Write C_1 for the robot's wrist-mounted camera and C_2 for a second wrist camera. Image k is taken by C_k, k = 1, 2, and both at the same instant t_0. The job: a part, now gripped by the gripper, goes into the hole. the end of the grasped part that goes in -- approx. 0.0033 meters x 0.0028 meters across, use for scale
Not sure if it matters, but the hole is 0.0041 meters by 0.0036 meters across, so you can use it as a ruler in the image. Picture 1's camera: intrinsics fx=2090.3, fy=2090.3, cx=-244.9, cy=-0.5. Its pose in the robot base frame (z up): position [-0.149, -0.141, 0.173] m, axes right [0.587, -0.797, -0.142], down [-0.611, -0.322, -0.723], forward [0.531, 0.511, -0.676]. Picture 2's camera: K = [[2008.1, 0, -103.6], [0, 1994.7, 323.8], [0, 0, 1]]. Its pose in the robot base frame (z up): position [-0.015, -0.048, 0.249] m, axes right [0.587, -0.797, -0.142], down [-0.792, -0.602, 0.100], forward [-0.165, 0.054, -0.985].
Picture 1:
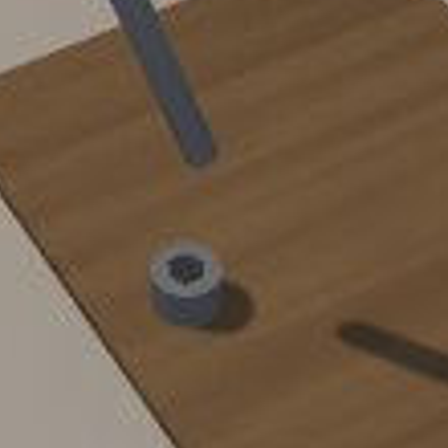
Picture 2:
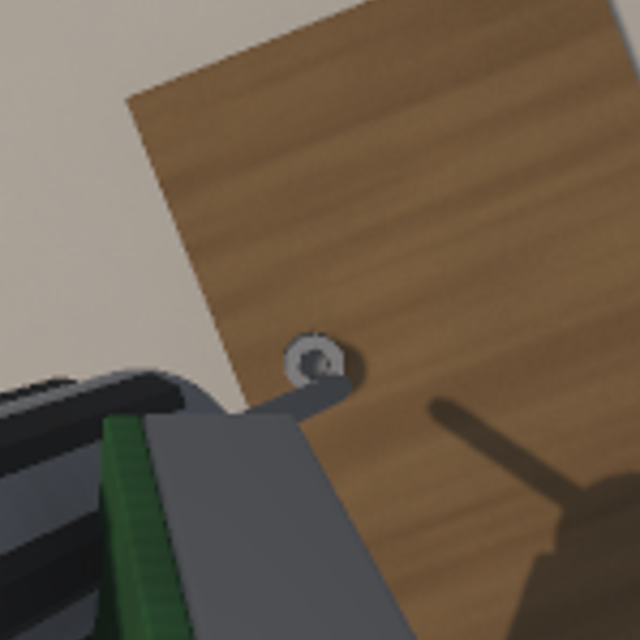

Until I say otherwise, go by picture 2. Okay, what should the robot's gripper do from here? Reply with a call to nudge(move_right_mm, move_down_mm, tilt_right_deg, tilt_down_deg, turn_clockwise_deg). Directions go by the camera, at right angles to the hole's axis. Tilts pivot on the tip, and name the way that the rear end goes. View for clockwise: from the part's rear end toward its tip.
nudge(-1.5, -0.4, 17, 1, -24)
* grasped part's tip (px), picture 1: (203, 157)
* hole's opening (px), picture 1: (186, 269)
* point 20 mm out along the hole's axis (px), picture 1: (185, 132)
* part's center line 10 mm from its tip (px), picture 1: (170, 87)
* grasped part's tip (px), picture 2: (338, 386)
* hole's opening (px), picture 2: (314, 364)
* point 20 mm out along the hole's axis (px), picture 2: (326, 386)
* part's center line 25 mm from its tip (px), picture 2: (282, 412)
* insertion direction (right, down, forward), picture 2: [0.14, -0.10, 0.98]
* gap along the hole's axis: 17 mm
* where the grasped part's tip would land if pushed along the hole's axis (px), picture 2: (327, 368)
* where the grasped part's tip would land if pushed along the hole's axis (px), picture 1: (202, 271)
